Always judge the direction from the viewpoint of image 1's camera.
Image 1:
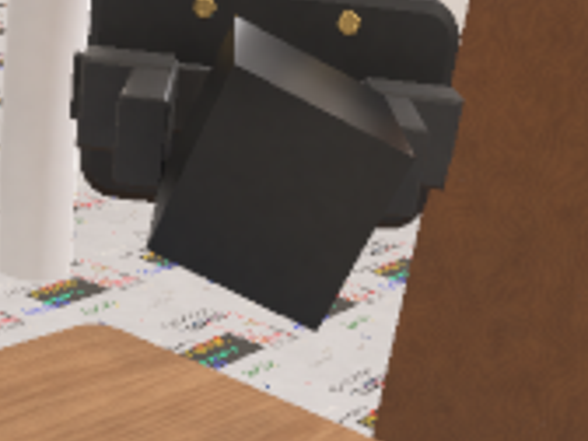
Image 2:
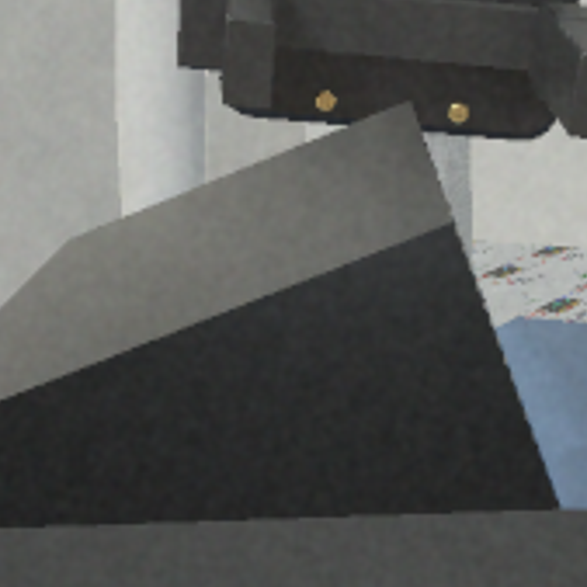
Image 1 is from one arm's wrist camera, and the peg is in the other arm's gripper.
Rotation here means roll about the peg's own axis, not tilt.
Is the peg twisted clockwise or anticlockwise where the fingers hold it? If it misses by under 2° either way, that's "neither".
Clockwise

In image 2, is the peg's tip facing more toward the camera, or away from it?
Away

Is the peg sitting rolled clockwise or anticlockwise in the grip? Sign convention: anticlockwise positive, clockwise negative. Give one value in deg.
-20
